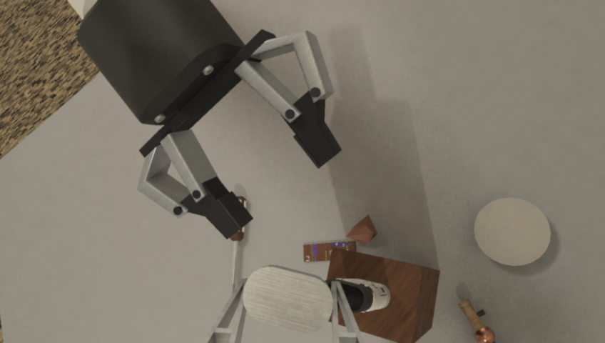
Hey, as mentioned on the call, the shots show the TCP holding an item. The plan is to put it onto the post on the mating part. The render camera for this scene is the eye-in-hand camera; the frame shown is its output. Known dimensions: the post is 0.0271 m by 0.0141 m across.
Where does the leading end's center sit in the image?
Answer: (289, 294)
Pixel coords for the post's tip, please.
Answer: (342, 295)
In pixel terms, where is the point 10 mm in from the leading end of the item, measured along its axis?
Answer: (288, 298)
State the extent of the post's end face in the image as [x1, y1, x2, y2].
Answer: [319, 279, 366, 312]
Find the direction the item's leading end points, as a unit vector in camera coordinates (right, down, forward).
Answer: [0.03, 0.18, 0.98]
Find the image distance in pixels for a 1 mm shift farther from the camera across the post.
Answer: 1.8
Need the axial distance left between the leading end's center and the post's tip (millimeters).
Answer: 68.7
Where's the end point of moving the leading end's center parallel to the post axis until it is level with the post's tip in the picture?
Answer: (344, 291)
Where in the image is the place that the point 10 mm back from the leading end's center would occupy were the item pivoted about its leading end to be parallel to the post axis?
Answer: (278, 295)
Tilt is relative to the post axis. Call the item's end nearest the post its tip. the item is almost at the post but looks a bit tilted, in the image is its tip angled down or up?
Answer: its tip is angled up.
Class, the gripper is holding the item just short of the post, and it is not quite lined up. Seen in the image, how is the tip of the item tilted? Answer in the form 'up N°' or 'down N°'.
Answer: up 7°
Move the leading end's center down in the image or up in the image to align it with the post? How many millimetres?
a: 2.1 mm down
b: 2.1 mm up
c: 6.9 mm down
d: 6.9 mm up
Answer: a
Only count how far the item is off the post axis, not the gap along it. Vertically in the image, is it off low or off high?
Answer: High
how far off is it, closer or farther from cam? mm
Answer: closer, 1.4 mm
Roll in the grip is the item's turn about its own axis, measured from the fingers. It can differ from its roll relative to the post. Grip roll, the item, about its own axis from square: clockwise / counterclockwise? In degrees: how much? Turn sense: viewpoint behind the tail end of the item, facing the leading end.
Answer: 12° clockwise
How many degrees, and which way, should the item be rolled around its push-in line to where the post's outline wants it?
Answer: 2° counterclockwise.
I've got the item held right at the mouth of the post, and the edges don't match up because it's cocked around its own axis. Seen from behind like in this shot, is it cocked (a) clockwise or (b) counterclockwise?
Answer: a
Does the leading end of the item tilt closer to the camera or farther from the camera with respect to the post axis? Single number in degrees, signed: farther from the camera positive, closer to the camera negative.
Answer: 21
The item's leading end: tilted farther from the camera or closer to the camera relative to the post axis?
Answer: farther
